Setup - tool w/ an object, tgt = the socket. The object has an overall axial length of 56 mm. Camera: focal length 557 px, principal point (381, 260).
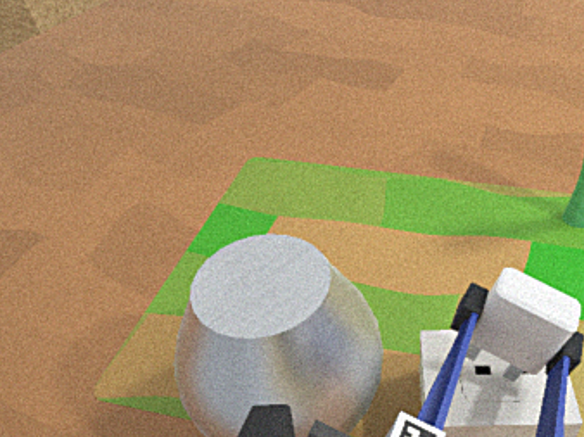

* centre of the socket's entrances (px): (504, 369)
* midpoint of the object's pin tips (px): (488, 366)
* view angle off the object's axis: 42 degrees
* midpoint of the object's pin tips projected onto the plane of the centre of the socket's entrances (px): (487, 370)
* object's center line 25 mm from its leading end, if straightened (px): (494, 336)

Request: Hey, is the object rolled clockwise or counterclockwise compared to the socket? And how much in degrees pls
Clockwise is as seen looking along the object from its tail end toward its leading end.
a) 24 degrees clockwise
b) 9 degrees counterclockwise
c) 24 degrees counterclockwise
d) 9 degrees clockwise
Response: a

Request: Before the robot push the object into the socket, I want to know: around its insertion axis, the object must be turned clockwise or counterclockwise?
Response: Counterclockwise

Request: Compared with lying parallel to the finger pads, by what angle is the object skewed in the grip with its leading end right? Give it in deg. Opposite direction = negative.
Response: 0

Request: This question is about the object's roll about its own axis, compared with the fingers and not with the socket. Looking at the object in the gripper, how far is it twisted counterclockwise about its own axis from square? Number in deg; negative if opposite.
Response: -2

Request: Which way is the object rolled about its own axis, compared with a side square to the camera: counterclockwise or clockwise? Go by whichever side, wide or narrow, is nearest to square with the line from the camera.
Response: counterclockwise

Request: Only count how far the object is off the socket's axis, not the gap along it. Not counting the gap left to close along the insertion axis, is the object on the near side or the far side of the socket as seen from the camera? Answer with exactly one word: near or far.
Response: near

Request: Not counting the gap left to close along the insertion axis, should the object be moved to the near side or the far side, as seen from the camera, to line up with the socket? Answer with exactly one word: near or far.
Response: far

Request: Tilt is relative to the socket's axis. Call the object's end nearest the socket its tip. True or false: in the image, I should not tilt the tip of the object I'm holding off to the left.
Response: True

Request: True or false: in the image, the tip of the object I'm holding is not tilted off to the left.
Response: False
